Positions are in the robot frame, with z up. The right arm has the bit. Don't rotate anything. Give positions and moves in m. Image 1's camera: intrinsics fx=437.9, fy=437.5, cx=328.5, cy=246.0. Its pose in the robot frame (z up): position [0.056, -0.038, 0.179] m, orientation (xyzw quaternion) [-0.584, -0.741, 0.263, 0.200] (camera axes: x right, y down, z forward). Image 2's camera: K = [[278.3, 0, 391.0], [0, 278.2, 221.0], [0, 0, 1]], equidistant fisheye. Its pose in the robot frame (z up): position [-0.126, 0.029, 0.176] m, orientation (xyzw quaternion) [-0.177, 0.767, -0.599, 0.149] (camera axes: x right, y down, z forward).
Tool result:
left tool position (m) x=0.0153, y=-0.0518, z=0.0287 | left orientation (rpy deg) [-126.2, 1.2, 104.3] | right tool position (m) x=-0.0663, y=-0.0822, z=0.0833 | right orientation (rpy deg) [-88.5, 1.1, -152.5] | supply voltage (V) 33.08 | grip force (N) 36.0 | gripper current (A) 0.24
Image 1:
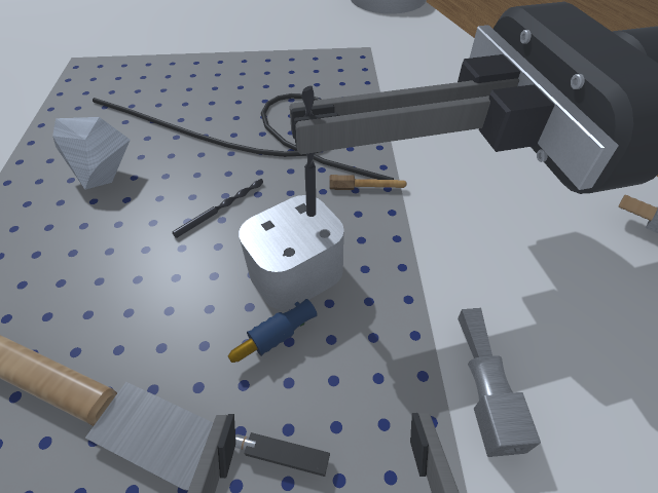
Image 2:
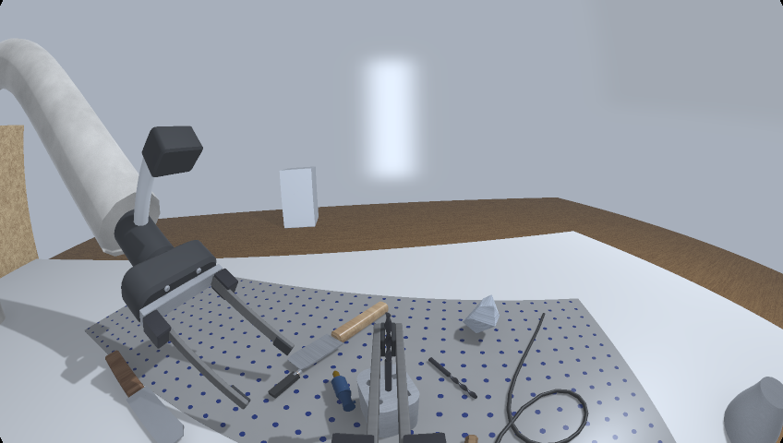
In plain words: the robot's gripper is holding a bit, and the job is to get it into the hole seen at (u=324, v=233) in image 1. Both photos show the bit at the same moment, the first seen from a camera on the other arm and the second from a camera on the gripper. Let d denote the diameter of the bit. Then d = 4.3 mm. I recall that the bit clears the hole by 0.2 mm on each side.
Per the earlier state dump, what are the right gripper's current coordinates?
x=-0.0663, y=-0.0822, z=0.0833
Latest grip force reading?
36.0 N
